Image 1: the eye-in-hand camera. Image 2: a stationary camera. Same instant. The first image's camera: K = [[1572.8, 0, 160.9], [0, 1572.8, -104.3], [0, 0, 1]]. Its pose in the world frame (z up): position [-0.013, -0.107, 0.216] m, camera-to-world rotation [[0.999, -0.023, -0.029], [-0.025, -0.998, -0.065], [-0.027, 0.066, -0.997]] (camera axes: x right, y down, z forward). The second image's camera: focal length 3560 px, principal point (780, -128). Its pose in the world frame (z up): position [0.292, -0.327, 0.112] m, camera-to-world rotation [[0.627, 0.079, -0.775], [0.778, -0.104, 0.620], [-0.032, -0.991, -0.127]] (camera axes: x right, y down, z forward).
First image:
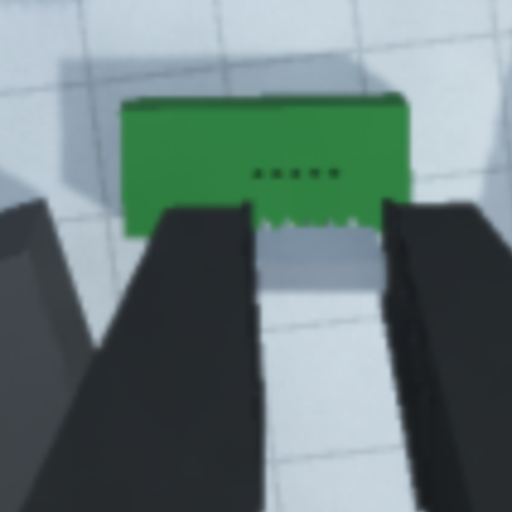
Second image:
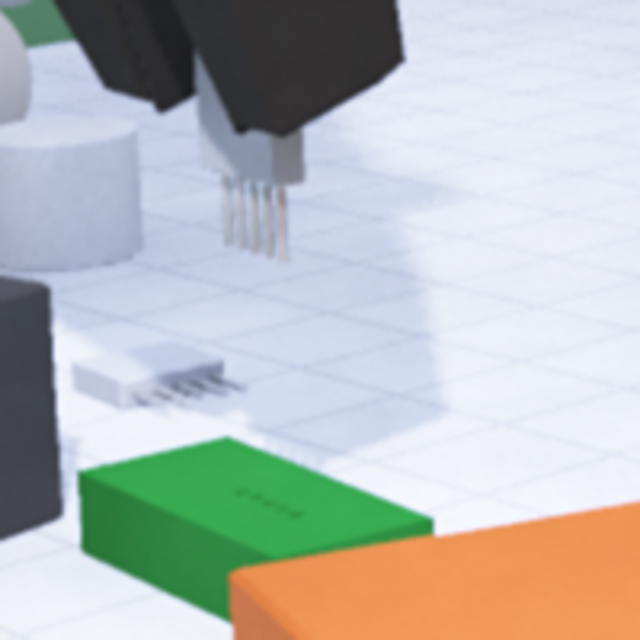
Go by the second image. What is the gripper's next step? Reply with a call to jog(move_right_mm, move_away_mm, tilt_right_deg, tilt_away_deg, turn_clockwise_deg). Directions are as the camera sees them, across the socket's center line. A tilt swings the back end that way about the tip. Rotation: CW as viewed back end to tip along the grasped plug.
jog(0.0, 0.0, 0, 0, 0)
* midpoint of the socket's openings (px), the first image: (295, 173)
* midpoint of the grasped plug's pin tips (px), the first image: (307, 223)
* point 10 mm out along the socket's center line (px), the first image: (300, 192)
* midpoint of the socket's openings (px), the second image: (268, 502)
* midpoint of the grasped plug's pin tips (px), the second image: (256, 253)
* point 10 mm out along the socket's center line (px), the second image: (263, 402)
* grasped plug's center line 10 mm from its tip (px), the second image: (251, 151)
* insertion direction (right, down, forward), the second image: [0.03, 0.99, 0.13]
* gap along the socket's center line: 25 mm
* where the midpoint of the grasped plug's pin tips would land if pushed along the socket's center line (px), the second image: (269, 502)
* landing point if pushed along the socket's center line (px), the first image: (295, 173)
